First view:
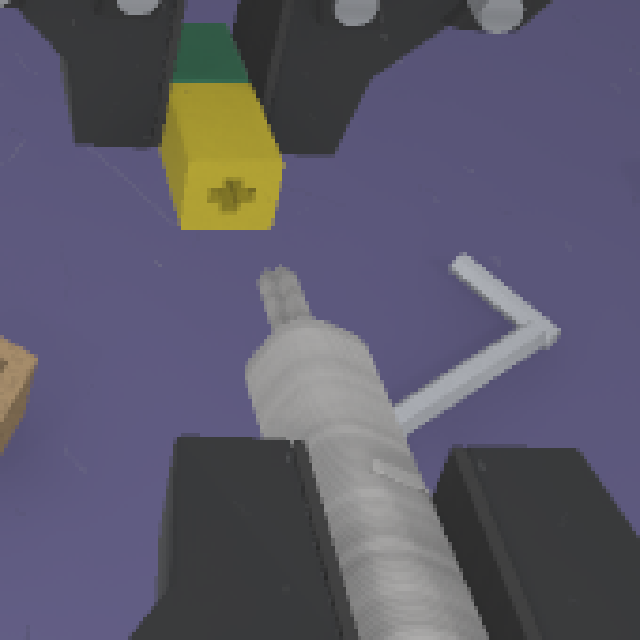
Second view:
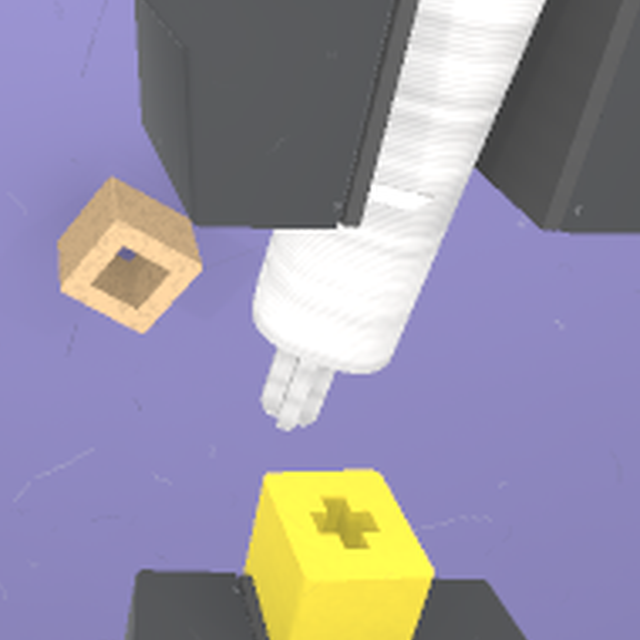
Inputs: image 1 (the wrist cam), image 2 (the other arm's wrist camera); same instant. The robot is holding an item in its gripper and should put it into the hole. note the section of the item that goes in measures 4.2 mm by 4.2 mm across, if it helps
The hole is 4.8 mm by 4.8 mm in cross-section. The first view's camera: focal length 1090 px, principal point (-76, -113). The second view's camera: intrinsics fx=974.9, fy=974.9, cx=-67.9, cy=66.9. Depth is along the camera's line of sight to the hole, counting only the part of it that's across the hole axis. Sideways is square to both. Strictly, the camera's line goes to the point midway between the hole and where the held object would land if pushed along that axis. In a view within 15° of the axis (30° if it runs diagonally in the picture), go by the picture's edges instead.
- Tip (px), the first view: (275, 276)
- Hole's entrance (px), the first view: (231, 195)
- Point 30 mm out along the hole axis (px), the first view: (322, 467)
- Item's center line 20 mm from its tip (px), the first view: (333, 444)
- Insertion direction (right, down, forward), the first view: [0.00, -0.48, 0.88]
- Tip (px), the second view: (285, 415)
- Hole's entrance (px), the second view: (344, 522)
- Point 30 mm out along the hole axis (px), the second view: (431, 199)
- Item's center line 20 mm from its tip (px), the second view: (355, 226)
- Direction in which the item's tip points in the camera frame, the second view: [-0.05, 0.85, 0.53]
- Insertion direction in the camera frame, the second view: [0.00, 0.90, 0.44]
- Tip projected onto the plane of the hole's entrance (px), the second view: (273, 468)
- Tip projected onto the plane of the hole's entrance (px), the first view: (259, 232)
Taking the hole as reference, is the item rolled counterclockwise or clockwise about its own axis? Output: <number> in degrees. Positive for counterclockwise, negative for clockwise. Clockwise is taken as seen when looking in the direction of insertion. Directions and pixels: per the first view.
-26.2
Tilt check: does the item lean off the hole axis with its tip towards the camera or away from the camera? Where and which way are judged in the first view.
Away
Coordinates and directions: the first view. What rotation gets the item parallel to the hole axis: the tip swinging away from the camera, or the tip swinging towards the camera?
Towards
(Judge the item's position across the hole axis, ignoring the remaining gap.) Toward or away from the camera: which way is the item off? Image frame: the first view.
Away from the camera
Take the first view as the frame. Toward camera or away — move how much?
6 mm toward the camera.
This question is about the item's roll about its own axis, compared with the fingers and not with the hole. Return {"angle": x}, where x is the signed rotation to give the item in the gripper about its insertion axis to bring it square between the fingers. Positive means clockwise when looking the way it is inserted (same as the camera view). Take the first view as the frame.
{"angle": -26.0}
